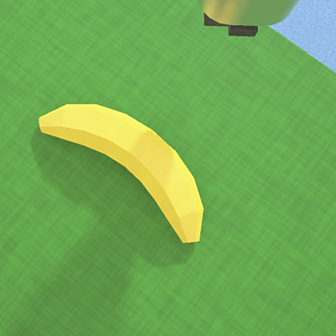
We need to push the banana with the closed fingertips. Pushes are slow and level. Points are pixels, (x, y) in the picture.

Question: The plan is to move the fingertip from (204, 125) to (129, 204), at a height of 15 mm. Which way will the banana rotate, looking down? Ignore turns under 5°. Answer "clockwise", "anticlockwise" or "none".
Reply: clockwise
